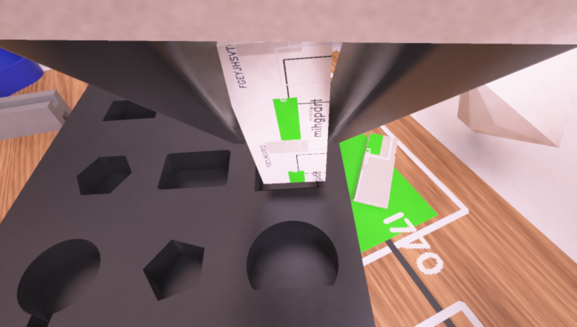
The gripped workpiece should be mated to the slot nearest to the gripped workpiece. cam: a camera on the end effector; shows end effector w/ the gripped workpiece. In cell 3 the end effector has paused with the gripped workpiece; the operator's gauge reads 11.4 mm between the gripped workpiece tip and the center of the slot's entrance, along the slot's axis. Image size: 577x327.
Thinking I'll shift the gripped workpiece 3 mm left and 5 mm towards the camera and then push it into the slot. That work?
No. That move goes the wrong way. Tilt the gripped workpiece's tail end 3° right and 15° away from the camera, pivoting on its tip. Turn it 2° counterclockwise, as seen from its tail end. Shift the gripped workpiece 3 mm left and 5 mm away from the camera. Then guide it straight in.
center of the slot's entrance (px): (287, 163)
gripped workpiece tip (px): (293, 155)
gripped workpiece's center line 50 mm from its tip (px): (283, 91)
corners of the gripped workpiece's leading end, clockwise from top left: (264, 131), (321, 128), (325, 180), (263, 183)
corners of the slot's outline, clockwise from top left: (259, 144), (313, 140), (319, 184), (258, 187)
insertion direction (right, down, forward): [0.05, 0.65, 0.76]
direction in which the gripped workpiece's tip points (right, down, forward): [0.08, 0.43, 0.90]
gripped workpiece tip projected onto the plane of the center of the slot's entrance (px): (294, 169)
